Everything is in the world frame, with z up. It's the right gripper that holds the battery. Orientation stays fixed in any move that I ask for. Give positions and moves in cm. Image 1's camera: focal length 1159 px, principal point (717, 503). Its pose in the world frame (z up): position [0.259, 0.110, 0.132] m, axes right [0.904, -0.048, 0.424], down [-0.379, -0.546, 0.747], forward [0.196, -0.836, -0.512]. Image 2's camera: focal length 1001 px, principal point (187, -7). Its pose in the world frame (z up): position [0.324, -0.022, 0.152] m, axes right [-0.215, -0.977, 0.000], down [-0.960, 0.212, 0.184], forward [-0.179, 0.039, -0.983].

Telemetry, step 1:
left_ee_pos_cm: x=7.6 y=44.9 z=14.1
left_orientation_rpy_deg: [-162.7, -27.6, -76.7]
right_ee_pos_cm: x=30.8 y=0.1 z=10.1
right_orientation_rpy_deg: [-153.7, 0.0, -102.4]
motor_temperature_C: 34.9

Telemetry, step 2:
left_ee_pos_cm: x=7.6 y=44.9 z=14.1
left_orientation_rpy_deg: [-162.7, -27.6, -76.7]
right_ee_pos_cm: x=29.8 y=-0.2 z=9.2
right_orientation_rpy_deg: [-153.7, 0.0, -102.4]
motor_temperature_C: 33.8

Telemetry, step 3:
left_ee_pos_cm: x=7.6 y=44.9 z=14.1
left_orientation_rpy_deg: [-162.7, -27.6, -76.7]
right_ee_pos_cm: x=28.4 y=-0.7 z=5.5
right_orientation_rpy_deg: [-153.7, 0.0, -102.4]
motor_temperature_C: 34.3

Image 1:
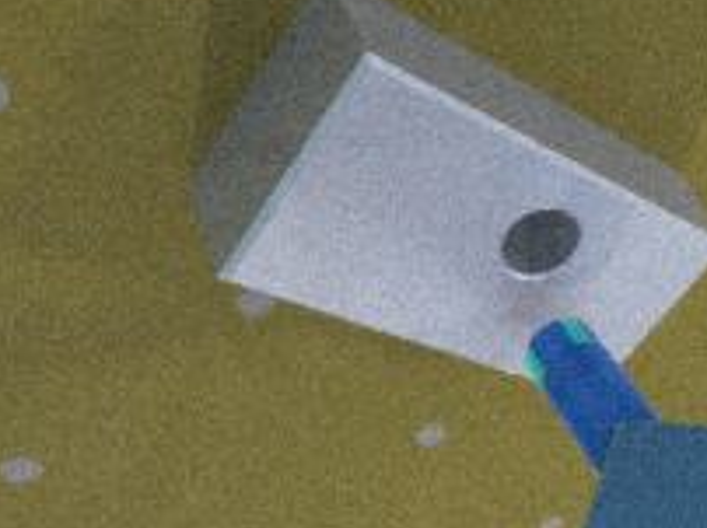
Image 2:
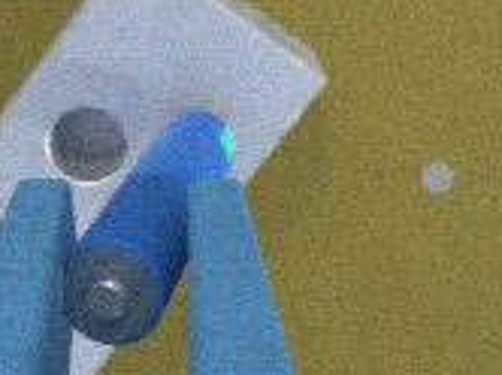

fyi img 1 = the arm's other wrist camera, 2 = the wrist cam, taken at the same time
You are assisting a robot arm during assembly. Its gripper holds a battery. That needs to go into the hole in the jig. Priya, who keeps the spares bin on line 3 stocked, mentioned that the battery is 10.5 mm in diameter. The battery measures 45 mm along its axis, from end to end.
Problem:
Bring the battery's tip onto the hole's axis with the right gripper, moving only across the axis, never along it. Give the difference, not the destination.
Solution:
x=0.2 y=1.5 z=0.0

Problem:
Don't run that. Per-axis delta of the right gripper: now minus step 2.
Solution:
x=-1.4 y=-0.5 z=-3.7

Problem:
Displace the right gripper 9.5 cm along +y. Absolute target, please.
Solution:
x=28.4 y=8.8 z=5.5
